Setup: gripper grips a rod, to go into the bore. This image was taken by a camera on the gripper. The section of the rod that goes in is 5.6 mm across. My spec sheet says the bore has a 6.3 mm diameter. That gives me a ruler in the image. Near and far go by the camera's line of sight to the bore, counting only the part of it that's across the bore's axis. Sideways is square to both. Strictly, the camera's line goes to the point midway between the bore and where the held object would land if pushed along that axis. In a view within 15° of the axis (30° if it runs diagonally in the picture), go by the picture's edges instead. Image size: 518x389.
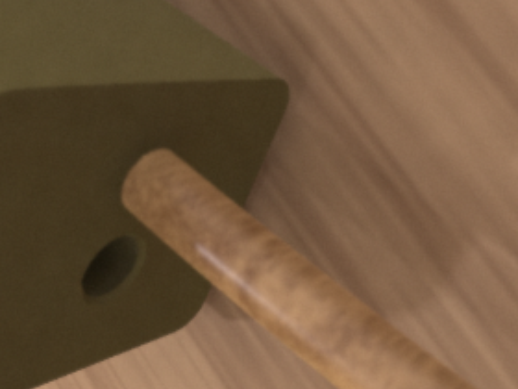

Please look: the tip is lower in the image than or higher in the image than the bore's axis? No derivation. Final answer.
Higher
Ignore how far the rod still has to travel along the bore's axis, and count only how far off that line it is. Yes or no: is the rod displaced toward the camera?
Yes
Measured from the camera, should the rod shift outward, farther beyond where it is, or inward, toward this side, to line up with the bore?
Outward
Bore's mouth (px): [114, 270]
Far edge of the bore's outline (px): [129, 281]
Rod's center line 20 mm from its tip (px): [336, 333]
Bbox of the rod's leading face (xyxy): [122, 151, 167, 201]
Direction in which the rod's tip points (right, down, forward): [-0.79, -0.56, 0.25]
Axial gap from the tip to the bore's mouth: 0.2 mm
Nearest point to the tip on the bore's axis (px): [115, 271]
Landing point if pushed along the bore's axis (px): [144, 175]
